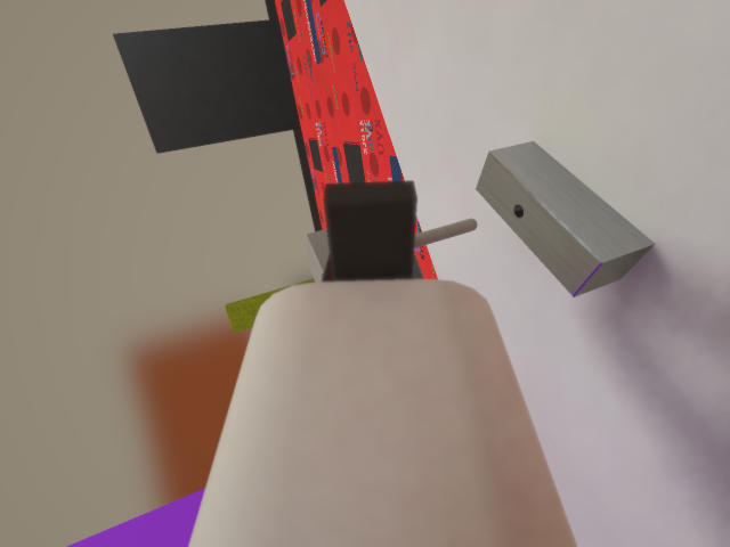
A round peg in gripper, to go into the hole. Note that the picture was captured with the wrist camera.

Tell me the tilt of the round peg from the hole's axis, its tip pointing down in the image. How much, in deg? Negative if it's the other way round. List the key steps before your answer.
Tip at [476, 223]
50 mm back along its center line: [344, 261]
If it were straight, that would be at [344, 261]
The difference has a component of 0.7 px down in the image
At about 3.14 px/mm, that's 0.7 / 3.14 = 0.2 mm
Its tail end leans asin(0.2 / 50) = 0° that way
Answer: 0
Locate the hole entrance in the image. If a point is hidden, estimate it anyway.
[518, 211]
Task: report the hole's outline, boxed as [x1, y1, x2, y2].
[513, 204, 523, 218]
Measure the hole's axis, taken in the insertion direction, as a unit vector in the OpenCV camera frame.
[0.92, -0.28, 0.28]
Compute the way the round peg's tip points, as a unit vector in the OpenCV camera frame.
[0.92, -0.28, 0.27]
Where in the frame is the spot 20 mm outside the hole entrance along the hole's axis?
[473, 224]
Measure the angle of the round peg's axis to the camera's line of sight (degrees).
57
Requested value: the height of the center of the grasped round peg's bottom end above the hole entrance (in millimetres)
18.6
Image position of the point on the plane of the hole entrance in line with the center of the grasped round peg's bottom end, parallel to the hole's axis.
[518, 211]
